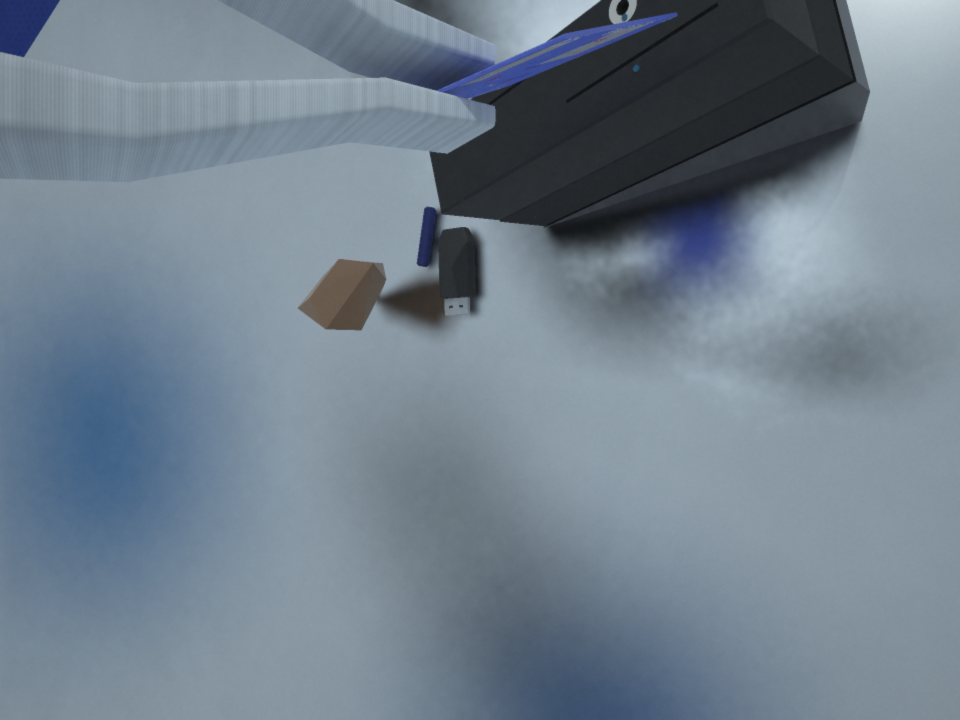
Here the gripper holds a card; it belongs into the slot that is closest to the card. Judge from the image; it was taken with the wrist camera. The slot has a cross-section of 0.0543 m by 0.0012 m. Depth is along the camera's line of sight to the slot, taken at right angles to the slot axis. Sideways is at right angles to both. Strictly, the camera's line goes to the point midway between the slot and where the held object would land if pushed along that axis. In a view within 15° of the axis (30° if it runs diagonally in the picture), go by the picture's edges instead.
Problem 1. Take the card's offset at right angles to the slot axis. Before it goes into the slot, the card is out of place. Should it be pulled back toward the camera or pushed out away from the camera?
Pulled back
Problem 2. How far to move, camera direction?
3.4 mm toward the camera.
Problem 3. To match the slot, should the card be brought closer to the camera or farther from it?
Closer
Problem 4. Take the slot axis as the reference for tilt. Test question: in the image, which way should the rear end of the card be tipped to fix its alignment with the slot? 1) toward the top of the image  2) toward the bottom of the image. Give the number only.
1
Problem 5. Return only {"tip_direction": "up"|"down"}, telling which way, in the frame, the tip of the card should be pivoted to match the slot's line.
{"tip_direction": "down"}
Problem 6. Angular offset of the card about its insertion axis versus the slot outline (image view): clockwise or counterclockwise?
clockwise
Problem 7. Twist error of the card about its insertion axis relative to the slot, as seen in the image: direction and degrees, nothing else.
clockwise 9°
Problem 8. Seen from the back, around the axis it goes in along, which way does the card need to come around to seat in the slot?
Counterclockwise
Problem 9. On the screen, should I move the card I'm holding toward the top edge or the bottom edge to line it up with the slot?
top
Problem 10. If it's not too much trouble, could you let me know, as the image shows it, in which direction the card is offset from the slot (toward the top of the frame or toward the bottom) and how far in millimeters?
Toward the bottom of the frame, 4.0 mm
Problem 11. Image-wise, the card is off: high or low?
Low
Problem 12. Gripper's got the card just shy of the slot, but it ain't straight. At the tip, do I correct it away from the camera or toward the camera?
Toward
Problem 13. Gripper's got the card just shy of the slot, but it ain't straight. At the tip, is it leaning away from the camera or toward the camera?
Away
